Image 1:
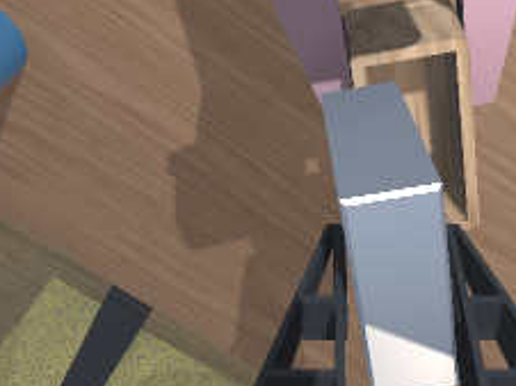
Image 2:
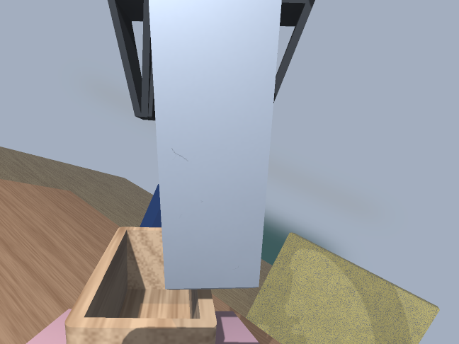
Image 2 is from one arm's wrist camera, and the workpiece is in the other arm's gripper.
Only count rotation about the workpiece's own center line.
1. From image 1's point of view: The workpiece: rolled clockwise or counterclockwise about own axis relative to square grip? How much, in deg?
9° counterclockwise
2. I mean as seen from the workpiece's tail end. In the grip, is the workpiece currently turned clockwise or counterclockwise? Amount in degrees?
9° counterclockwise
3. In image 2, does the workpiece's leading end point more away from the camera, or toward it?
away
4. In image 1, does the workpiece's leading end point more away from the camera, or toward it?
away
